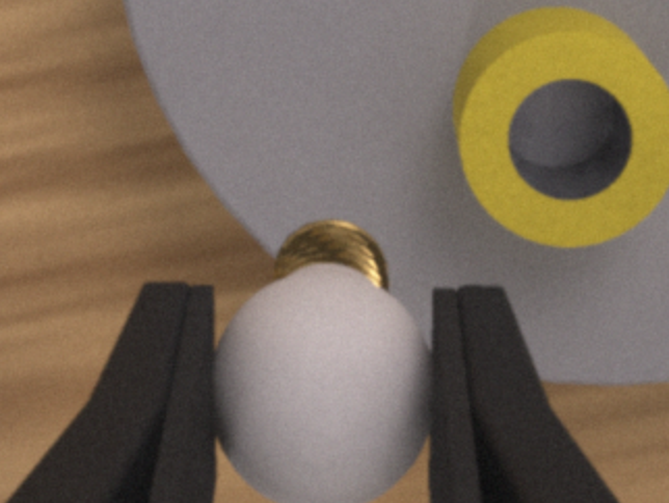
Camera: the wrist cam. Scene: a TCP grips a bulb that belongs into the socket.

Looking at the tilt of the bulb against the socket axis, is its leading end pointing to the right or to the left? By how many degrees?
Right, 1°

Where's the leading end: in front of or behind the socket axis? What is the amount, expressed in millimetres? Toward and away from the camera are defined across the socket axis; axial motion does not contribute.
Behind, 6 mm

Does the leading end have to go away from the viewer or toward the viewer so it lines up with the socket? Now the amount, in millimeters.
Toward, 6 mm

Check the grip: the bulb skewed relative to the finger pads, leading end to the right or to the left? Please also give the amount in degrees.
Right, 1°

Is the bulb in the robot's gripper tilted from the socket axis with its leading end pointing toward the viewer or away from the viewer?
Toward

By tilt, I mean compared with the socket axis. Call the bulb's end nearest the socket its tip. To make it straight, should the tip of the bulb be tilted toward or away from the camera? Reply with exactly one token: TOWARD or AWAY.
AWAY
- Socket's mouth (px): [570, 139]
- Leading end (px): [331, 272]
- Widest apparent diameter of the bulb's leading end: 112 px
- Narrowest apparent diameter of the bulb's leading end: 106 px
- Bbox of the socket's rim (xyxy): [508, 79, 632, 200]
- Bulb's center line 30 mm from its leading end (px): [319, 419]
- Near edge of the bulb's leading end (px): [321, 219]
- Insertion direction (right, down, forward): [0.01, -0.10, 1.00]
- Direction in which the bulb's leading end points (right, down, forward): [0.03, -0.14, 0.99]
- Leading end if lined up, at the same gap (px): [582, 165]
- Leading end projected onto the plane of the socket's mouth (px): [333, 240]
